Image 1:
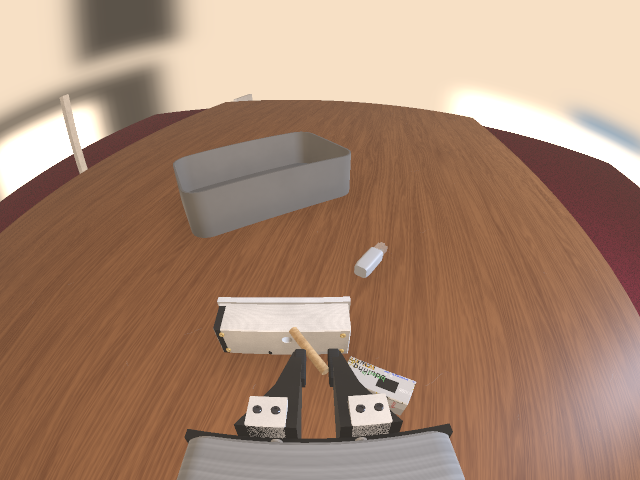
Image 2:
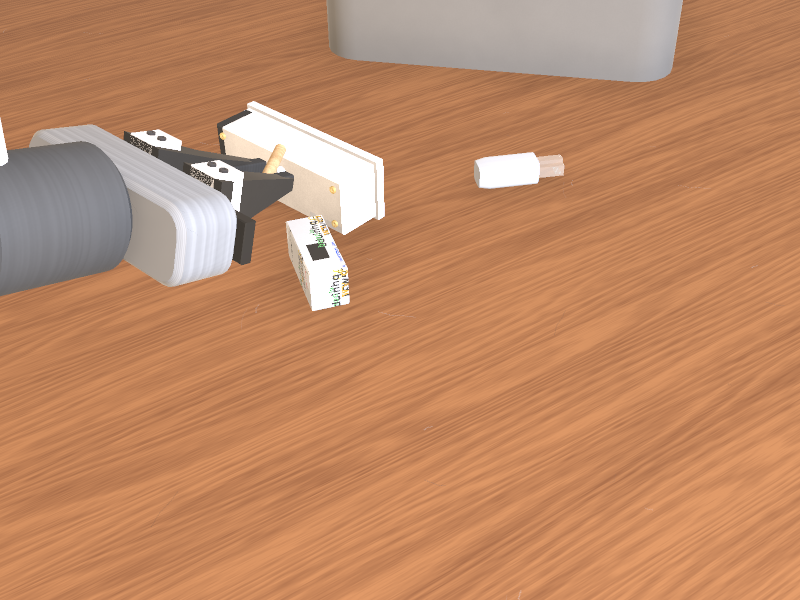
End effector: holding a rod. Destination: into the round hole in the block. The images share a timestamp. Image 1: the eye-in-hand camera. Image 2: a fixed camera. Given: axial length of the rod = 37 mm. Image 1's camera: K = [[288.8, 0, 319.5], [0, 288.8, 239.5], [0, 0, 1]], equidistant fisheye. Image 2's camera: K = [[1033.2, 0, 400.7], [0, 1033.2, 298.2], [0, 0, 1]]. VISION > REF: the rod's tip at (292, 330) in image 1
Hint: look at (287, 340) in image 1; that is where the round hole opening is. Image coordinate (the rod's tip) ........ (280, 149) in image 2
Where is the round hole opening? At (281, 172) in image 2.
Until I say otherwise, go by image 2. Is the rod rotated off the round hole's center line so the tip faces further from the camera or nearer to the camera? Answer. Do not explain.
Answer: further
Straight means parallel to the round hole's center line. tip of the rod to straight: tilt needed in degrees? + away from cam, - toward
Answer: -27°
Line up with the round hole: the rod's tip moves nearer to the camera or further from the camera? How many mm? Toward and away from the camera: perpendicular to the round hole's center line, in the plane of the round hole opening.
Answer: further, 15.4 mm
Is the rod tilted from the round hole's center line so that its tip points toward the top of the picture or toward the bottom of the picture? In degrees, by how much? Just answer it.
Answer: up, 19°
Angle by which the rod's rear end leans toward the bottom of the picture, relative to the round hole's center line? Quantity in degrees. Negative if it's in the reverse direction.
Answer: 19
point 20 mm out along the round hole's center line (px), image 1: (285, 364)
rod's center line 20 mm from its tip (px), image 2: (270, 168)
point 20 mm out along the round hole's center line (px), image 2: (254, 187)
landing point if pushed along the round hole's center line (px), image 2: (286, 146)
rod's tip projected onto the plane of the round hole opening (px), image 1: (293, 325)
